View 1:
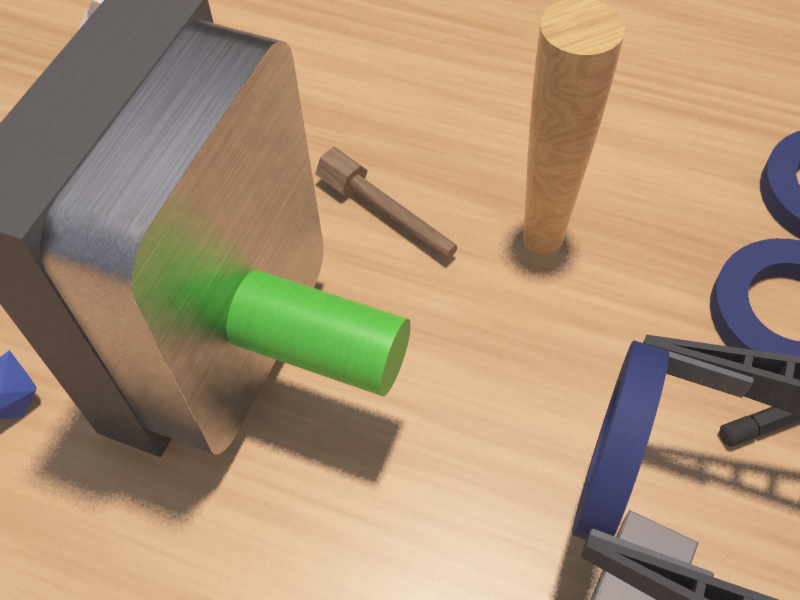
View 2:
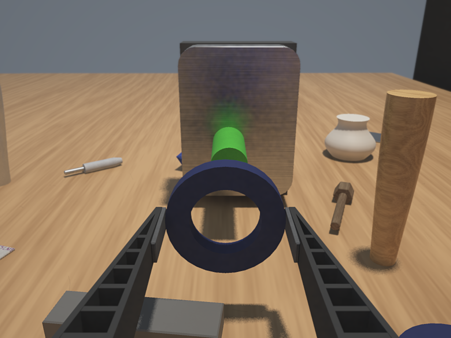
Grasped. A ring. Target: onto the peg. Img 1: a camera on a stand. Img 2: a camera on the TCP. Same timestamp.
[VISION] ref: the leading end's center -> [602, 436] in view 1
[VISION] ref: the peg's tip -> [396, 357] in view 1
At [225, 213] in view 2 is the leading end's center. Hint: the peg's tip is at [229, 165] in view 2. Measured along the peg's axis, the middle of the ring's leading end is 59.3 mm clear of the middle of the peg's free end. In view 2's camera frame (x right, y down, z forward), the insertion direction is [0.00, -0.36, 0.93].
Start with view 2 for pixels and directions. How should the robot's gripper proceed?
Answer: It's lined up and straight, so slide it straight on.

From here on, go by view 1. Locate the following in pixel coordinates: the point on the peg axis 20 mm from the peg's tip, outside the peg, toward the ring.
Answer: [464, 380]

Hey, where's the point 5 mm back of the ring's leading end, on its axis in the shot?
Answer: [620, 442]

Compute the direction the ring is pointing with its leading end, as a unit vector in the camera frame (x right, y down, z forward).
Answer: [-0.93, -0.30, 0.21]

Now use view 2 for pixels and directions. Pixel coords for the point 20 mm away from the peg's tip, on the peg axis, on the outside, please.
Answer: [229, 178]

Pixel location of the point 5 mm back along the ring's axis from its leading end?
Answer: [225, 218]

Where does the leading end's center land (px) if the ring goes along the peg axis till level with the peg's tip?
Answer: [225, 167]

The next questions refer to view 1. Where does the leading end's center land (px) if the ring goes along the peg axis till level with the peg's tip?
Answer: [393, 366]

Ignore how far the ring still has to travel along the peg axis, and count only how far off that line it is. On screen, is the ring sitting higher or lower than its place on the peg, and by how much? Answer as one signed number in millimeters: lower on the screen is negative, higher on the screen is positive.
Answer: -2.5 mm

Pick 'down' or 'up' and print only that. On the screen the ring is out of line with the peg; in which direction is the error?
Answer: down
